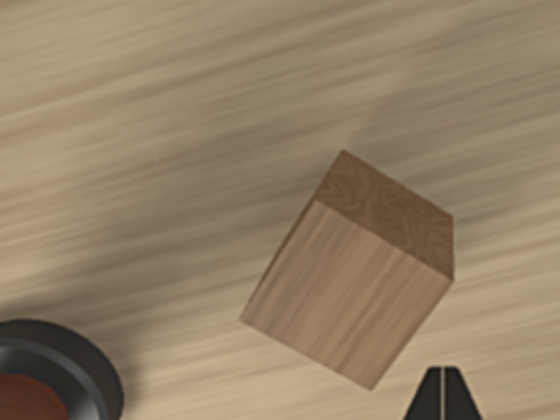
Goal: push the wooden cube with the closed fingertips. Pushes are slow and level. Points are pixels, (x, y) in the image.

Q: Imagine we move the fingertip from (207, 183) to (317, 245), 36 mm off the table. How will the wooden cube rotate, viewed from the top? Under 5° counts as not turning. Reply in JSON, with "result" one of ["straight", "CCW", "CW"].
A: {"result": "straight"}

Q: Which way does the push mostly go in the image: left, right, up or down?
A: right
